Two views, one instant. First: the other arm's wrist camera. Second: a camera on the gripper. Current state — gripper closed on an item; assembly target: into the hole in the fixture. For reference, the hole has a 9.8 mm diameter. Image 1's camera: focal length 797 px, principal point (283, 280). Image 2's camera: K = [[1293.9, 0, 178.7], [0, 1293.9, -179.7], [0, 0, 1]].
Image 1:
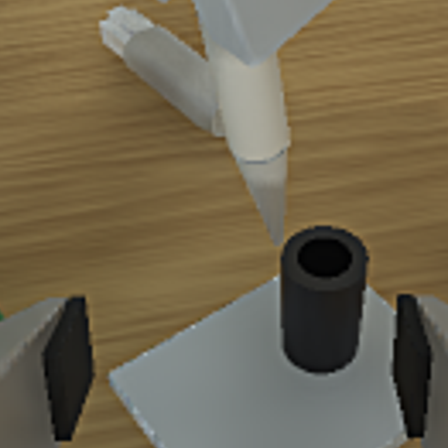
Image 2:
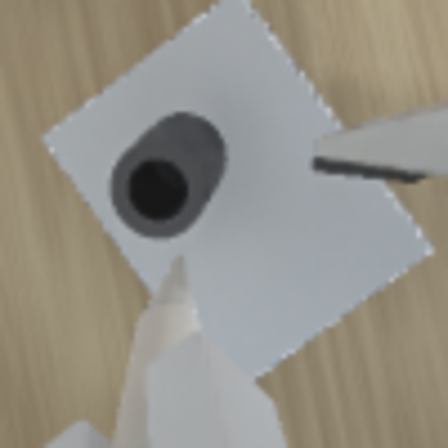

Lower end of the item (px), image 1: (278, 242)
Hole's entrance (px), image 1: (324, 257)
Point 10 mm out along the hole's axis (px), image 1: (327, 217)
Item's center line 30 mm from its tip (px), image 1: (252, 107)
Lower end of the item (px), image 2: (179, 260)
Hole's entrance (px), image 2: (157, 189)
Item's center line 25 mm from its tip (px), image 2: (168, 336)
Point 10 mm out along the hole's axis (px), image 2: (145, 205)
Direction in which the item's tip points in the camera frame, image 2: [0.06, -0.06, 1.00]
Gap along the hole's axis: 9.3 mm
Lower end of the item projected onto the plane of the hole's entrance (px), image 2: (189, 243)
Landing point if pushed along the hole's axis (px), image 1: (278, 279)
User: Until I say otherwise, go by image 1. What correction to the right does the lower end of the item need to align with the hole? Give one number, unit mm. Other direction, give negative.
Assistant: 8.0
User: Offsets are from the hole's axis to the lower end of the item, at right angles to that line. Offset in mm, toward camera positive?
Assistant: 5.4 mm
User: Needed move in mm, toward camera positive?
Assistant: -5.4 mm
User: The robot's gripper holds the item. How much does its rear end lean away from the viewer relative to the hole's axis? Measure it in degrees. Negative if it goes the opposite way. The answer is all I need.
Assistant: -6.4
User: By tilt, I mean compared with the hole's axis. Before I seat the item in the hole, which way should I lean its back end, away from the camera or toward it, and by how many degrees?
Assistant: Away from the camera, by 6.4 degrees.
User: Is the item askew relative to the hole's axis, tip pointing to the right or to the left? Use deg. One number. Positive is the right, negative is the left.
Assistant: 6.1
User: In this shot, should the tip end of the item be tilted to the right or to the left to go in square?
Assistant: It should be tilted to the left.
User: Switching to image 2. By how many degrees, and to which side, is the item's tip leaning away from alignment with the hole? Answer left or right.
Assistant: 6.2 degrees, left
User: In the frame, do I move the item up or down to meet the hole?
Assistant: up
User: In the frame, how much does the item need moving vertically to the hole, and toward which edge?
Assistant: 8.2 mm, toward the top edge
